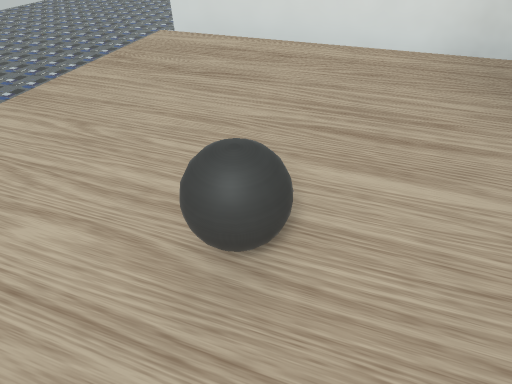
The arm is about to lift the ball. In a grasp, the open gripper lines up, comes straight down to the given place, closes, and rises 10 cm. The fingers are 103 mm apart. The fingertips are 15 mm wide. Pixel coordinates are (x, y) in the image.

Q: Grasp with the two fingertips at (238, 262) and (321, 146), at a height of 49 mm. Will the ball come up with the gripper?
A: No.
